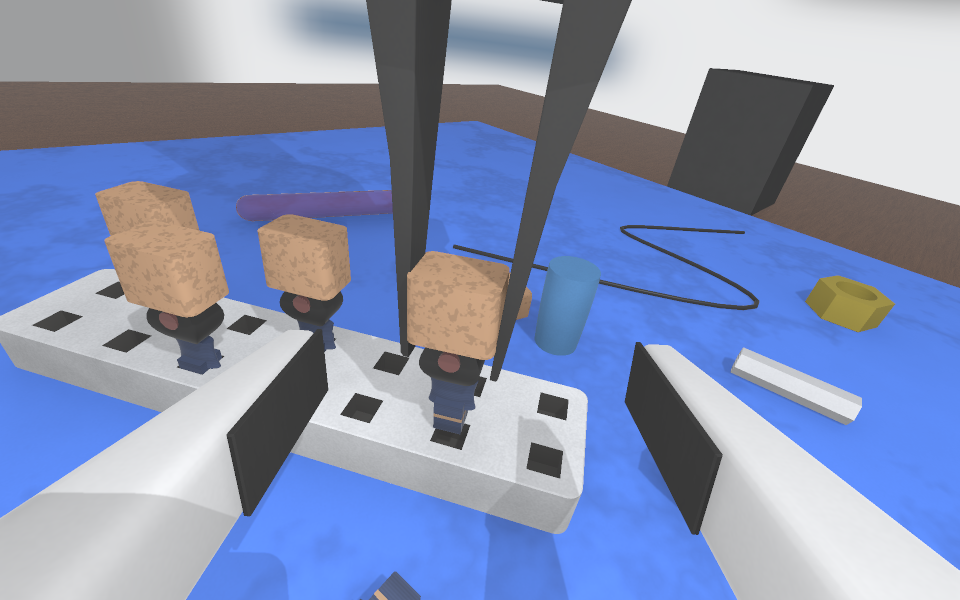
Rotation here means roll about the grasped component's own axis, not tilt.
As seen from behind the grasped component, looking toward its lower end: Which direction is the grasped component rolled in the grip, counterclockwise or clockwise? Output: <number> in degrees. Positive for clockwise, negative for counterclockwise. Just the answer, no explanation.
-1
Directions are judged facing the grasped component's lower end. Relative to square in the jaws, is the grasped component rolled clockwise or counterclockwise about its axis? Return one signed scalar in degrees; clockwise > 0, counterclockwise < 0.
1
